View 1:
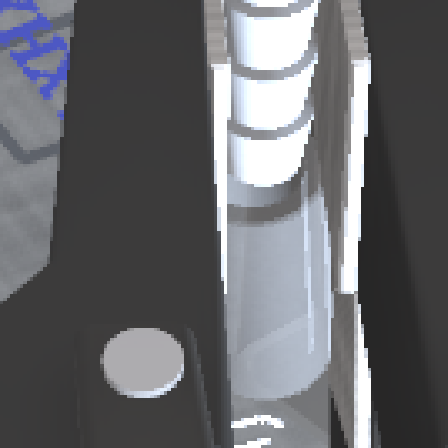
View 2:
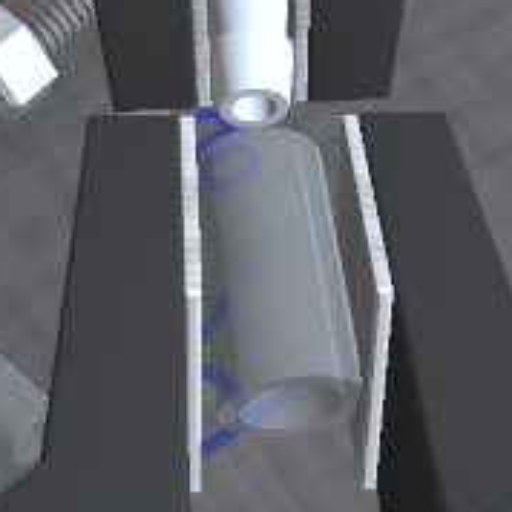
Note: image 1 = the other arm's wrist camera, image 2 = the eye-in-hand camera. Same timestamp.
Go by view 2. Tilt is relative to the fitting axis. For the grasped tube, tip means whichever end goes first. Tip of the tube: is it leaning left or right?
Left.

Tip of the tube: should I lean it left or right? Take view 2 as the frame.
Right.

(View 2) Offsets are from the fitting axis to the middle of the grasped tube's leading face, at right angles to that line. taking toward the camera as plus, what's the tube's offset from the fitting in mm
-2.7 mm
